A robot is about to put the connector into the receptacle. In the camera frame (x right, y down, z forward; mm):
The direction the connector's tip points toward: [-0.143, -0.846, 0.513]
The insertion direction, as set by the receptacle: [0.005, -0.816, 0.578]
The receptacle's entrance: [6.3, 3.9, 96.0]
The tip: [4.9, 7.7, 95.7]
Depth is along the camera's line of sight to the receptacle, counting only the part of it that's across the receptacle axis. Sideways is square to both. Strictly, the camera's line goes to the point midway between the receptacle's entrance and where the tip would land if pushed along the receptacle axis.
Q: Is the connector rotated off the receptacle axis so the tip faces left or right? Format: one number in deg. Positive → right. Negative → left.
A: -8

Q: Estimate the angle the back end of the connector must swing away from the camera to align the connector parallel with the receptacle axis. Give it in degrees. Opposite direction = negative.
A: -5

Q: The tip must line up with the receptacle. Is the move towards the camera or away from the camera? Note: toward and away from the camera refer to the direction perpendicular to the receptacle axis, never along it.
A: towards

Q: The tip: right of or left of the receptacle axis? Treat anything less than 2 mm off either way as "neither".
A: neither
